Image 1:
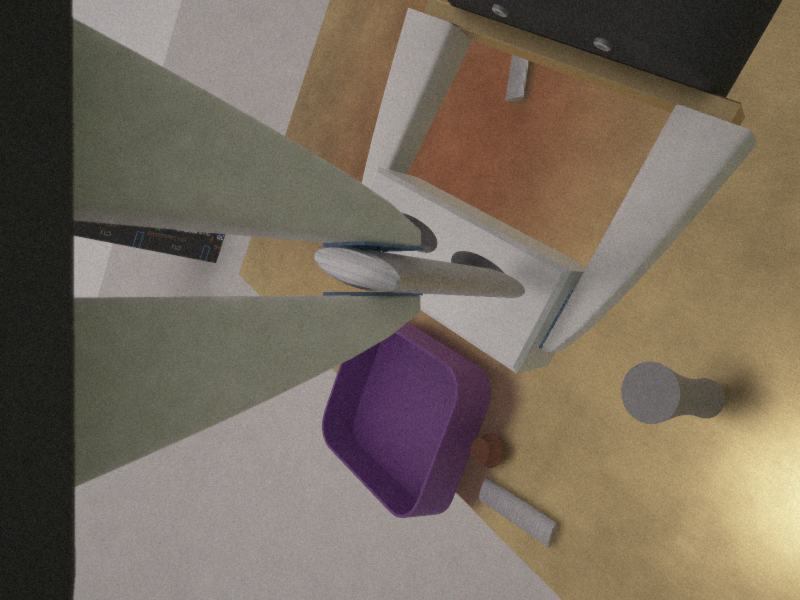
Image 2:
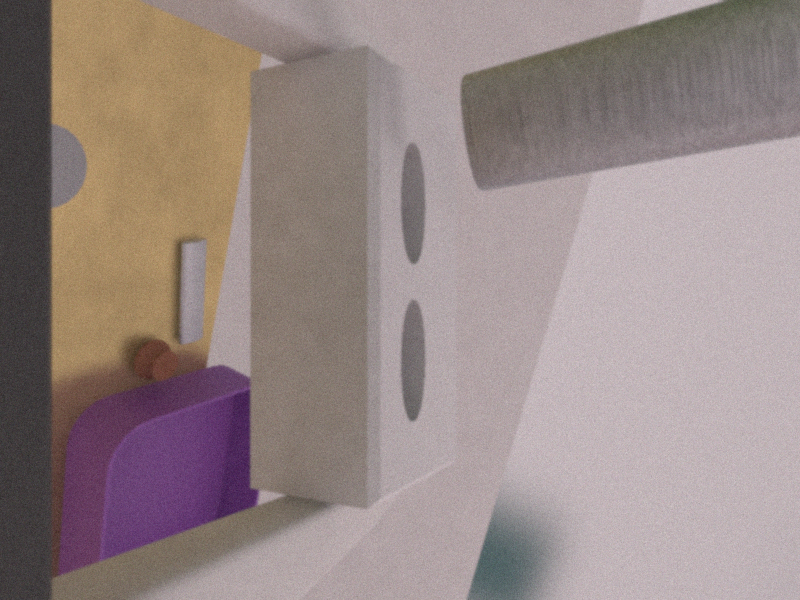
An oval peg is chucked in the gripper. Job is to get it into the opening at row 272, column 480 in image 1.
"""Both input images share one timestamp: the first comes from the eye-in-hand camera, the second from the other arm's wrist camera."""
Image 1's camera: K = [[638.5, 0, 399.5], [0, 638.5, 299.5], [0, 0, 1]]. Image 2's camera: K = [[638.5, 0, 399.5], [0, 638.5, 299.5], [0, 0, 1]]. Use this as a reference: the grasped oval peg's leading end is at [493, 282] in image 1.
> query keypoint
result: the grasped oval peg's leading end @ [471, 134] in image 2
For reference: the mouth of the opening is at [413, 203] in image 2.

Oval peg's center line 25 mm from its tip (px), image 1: [456, 278]
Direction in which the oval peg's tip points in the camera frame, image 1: [0.48, 0.01, 0.87]
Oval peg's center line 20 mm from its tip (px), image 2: [590, 106]
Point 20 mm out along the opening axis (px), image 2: [521, 194]
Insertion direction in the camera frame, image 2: [-0.88, 0.00, 0.48]
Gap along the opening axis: 12.1 mm
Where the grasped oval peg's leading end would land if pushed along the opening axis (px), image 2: [407, 142]
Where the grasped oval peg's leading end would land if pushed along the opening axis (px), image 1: [511, 282]
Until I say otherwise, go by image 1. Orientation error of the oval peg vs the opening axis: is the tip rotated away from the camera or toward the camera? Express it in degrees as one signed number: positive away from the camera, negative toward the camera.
5.1
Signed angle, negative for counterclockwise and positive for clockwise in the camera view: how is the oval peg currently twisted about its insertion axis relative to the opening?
-11.9°
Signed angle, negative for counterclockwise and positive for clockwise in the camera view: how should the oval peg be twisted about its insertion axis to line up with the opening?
11.9°
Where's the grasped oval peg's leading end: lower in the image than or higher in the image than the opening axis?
Lower
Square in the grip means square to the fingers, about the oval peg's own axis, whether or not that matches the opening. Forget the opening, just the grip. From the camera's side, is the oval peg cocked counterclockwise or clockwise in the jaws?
clockwise
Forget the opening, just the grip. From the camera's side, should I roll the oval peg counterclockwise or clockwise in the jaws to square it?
counterclockwise
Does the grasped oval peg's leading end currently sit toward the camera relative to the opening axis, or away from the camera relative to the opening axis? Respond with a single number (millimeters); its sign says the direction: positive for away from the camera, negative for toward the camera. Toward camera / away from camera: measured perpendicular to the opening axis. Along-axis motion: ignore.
-10.3
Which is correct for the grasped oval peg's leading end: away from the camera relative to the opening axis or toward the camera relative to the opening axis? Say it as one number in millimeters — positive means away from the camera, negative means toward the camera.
-10.3
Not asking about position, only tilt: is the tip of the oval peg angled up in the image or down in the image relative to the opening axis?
Down
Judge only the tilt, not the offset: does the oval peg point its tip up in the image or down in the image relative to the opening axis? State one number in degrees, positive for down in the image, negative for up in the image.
1.7
